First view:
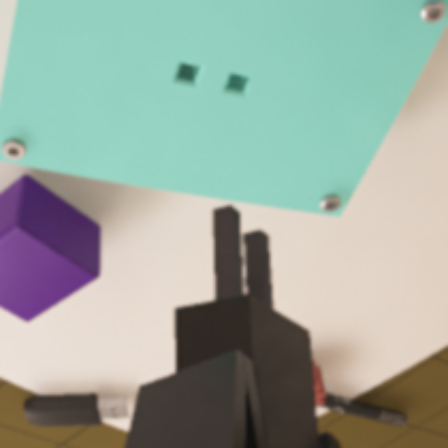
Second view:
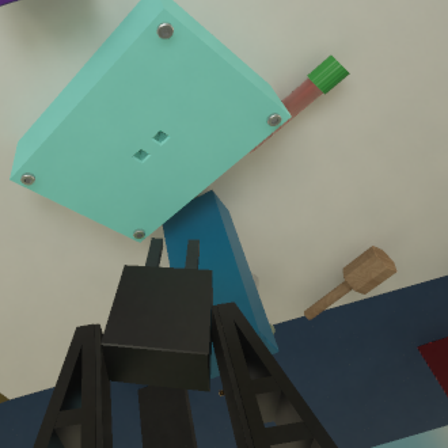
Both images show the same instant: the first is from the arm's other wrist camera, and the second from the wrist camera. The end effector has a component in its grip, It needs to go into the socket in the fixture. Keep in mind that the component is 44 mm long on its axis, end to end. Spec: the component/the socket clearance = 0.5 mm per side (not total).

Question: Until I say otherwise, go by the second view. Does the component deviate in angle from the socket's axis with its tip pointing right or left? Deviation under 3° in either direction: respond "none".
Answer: right
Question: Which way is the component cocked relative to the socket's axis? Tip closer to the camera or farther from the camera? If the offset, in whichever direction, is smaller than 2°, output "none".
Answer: farther
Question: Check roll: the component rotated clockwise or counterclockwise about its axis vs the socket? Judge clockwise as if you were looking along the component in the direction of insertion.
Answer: clockwise
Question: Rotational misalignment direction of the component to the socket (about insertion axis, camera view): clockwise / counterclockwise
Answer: clockwise
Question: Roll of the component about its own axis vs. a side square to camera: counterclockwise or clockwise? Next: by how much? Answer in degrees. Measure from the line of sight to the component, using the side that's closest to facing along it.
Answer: counterclockwise, 10°
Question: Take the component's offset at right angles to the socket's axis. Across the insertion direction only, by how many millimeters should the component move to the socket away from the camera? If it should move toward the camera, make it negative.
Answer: -2 mm
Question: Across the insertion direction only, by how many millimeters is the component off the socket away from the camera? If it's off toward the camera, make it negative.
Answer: +2 mm
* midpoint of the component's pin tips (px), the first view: (241, 222)
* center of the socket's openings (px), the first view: (213, 79)
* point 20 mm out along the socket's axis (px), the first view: (222, 134)
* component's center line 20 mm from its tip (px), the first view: (247, 331)
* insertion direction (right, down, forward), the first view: [-0.12, -0.58, 0.81]
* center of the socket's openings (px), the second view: (150, 147)
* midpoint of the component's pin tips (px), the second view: (175, 243)
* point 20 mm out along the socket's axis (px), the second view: (157, 180)
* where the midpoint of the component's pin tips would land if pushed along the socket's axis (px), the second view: (156, 150)
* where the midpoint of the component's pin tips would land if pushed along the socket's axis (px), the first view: (215, 69)
